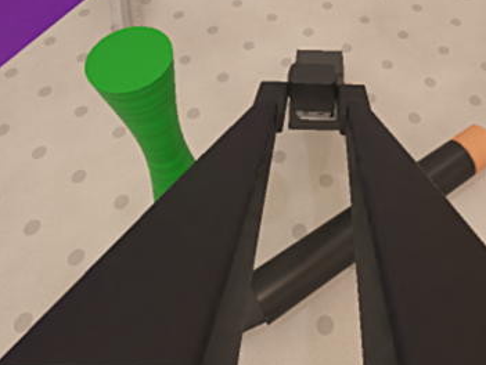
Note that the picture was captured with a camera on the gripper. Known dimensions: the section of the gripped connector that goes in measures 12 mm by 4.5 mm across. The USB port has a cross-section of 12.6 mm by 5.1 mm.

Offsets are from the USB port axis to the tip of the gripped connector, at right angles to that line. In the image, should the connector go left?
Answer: No
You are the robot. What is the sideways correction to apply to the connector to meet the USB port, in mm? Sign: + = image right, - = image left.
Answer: +2 mm
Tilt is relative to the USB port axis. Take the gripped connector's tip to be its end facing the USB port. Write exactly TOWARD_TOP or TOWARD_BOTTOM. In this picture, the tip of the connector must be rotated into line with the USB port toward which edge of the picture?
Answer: TOWARD_TOP
